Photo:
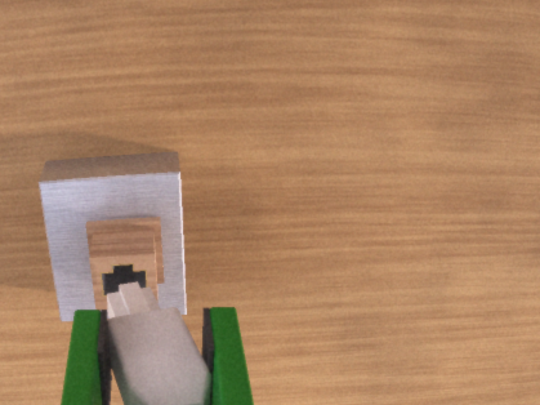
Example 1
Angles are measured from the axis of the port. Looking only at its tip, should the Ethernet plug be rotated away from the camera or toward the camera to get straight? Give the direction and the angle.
Away from the camera, 2°
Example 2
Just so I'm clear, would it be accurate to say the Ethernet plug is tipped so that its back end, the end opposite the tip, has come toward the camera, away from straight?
No
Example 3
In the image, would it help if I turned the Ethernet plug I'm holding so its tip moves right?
Yes
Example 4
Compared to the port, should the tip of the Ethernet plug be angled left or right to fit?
Right.
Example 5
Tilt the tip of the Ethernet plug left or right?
Right
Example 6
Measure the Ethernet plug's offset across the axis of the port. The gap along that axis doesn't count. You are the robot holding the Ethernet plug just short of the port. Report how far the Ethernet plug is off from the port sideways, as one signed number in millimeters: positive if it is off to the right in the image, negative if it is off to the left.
+1.4 mm
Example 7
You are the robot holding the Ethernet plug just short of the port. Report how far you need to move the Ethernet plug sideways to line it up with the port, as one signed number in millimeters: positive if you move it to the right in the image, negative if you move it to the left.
-1.4 mm
